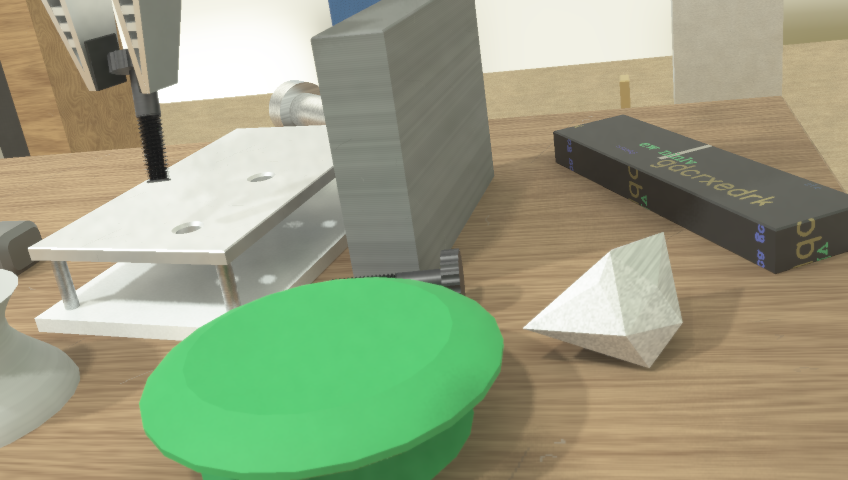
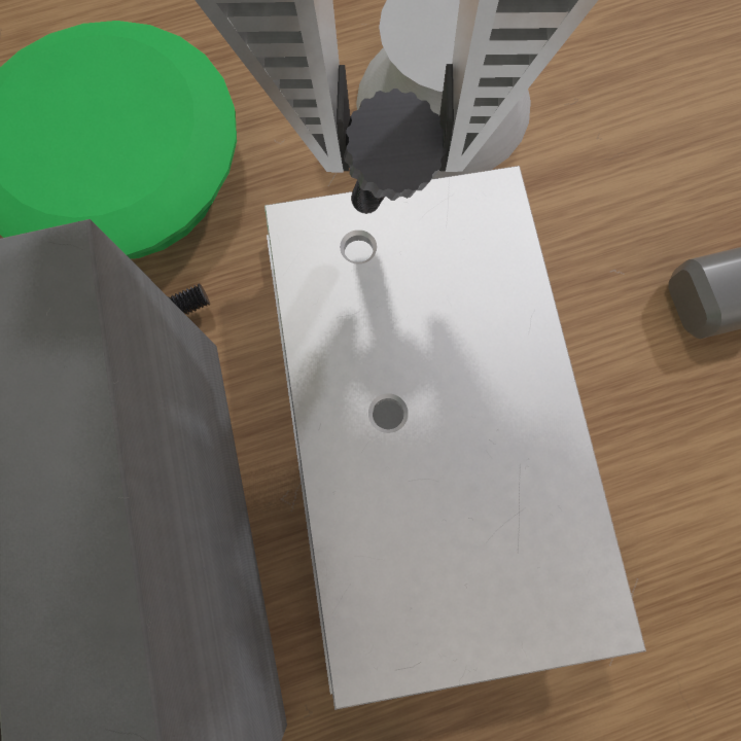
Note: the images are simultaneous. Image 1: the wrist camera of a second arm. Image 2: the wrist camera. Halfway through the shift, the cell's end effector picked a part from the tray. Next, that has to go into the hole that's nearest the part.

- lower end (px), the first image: [159, 181]
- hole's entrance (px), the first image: [187, 227]
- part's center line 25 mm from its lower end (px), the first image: [146, 103]
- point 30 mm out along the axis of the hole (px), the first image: [165, 140]
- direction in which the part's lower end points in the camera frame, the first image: [0.13, 0.99, 0.07]
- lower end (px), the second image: [365, 199]
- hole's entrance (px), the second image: [358, 246]
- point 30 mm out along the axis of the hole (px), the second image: [355, 190]
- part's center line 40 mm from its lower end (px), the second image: [395, 143]
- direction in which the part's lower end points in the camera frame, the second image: [-0.15, -0.04, 0.99]
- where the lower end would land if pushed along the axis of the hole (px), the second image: [366, 231]
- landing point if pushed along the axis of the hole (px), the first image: [172, 232]

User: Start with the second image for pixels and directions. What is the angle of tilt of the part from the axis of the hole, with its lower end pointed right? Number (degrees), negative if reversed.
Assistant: -8.3

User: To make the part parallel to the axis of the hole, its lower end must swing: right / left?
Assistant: right

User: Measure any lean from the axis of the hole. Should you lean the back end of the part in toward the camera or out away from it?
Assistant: away

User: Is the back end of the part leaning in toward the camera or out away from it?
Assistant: toward

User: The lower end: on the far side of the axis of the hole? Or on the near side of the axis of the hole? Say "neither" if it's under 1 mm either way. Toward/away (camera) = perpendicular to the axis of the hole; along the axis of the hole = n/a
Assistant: far side

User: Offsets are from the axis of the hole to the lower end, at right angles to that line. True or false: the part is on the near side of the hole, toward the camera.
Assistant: False

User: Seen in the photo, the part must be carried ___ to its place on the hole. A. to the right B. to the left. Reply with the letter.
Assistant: B

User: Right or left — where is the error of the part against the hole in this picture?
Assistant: Right

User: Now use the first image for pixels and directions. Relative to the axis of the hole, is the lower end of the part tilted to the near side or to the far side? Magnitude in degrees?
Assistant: near side, 17.1 degrees

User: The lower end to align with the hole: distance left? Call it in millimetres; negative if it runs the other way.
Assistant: -5.1
